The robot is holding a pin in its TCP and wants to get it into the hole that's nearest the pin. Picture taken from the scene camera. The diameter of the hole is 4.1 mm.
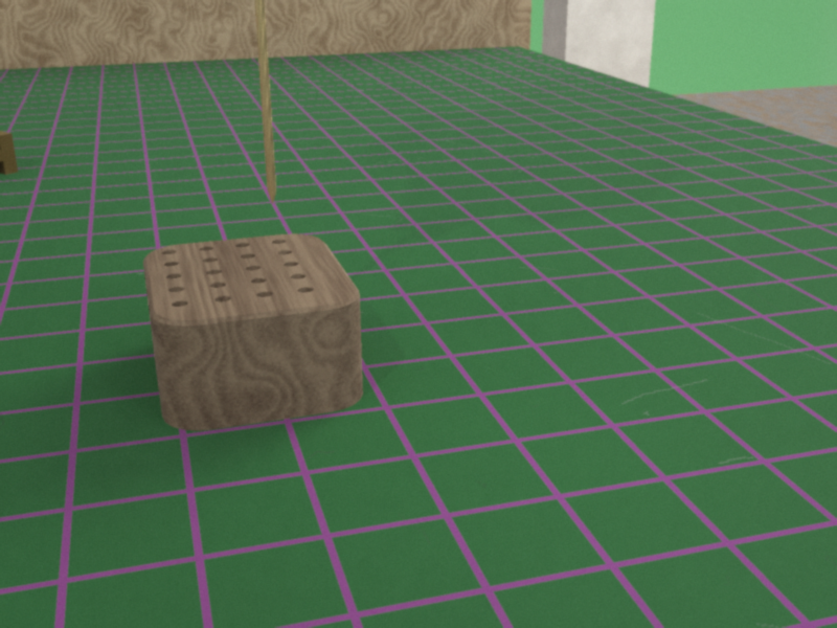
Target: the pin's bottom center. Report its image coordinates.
x=272, y=203
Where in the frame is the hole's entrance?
x=278, y=241
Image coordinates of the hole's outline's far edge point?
x=278, y=239
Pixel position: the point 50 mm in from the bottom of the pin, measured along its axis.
x=261, y=26
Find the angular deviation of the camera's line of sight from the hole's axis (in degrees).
72 degrees
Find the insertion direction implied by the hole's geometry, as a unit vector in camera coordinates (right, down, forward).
[0.01, 0.93, 0.38]
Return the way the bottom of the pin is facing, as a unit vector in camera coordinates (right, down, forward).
[0.01, 0.93, 0.38]
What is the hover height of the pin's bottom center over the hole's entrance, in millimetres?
12 mm
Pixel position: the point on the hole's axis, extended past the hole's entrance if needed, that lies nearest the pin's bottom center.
x=275, y=203
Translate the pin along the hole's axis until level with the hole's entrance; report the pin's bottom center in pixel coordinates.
x=275, y=241
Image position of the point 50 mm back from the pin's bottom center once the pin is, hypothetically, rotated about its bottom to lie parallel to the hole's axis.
x=261, y=26
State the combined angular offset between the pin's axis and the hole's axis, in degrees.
0 degrees
